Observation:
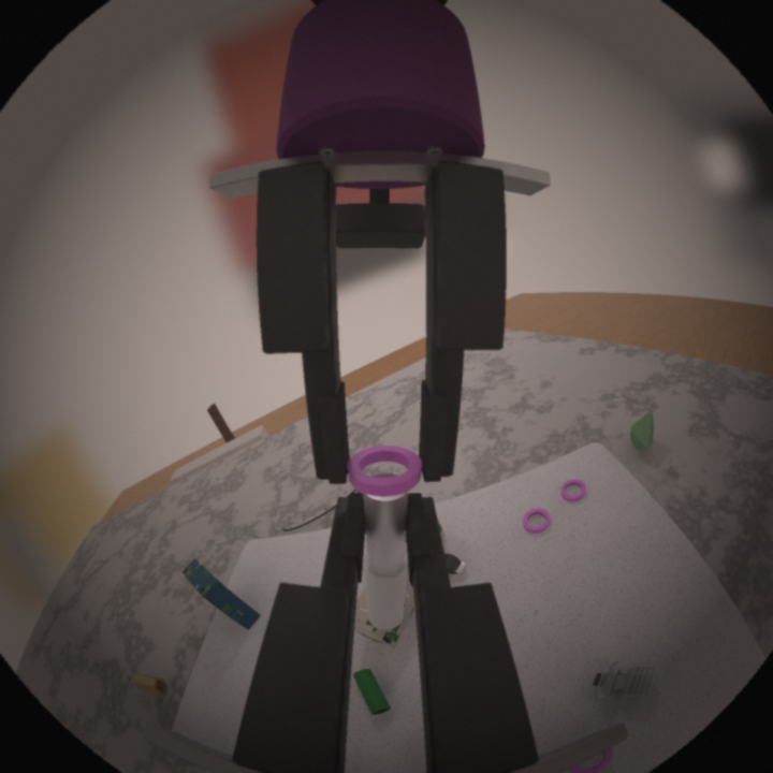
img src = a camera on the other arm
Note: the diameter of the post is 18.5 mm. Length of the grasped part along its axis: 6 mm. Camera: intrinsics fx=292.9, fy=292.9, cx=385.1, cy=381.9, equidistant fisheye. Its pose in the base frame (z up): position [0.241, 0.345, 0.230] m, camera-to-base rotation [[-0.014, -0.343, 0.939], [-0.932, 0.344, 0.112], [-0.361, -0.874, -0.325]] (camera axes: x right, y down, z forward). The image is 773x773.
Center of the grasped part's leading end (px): [384, 474]
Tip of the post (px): [385, 486]
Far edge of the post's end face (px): [385, 473]
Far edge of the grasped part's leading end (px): [384, 456]
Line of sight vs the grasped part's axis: 55°
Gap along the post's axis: 3.4 mm
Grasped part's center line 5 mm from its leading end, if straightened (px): [384, 464]
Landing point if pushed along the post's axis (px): [384, 481]
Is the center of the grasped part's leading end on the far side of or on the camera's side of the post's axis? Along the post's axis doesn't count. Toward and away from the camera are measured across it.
Far side
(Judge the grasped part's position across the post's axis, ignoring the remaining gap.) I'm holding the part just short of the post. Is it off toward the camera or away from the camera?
It's off away from the camera.
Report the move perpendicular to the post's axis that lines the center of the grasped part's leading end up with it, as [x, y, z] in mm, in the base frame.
[-3.6, -0.2, 0.0]
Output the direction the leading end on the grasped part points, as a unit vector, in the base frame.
[-0.05, 0.33, -0.94]
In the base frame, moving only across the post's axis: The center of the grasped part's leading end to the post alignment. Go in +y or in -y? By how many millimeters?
-y, 0.2 mm
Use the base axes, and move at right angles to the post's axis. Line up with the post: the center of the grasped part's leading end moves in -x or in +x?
-x
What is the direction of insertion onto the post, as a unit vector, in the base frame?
[-0.03, 0.36, -0.93]
